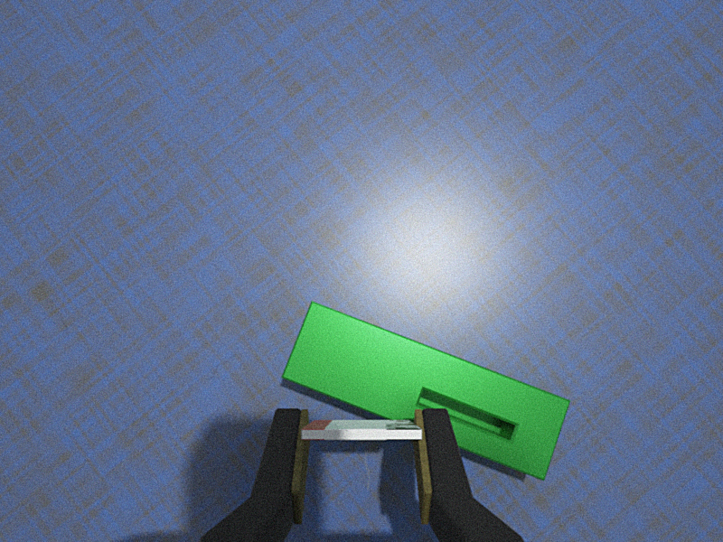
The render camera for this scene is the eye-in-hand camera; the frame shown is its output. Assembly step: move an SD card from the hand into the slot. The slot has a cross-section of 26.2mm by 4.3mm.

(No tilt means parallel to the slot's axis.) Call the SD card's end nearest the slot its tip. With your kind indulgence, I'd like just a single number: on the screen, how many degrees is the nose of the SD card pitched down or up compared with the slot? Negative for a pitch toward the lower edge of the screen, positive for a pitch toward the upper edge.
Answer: -4°

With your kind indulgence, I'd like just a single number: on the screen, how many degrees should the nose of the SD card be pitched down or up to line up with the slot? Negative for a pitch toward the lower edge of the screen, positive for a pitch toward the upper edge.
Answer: +4°

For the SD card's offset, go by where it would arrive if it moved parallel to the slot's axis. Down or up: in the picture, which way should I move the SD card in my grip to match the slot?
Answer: up

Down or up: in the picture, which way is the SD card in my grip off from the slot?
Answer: down

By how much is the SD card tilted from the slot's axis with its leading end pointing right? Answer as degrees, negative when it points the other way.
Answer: 0

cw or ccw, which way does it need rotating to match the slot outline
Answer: cw

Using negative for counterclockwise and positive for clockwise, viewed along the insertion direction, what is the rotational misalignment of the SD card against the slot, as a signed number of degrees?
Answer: -21°

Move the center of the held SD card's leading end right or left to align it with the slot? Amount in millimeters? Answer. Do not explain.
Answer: Right, 28.2 mm

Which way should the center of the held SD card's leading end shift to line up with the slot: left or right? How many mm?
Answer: Right, 28.2 mm

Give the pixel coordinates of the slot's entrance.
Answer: [467, 415]

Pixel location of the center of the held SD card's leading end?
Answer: [361, 424]

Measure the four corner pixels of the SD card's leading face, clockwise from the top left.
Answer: [314, 420], [408, 420], [408, 428], [314, 428]

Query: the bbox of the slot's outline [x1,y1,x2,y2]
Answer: [418, 389, 516, 440]

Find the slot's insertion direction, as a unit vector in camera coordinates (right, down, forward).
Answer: [0.00, 0.13, 0.99]

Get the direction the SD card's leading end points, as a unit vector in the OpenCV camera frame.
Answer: [0.00, 0.20, 0.98]

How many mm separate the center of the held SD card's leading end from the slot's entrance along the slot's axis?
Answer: Can't tell exactly from nearly end-on: probably 5 to 22 mm. A side view would settle it.

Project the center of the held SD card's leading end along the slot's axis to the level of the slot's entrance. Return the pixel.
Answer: [361, 420]

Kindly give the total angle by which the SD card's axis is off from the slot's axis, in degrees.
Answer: 4°
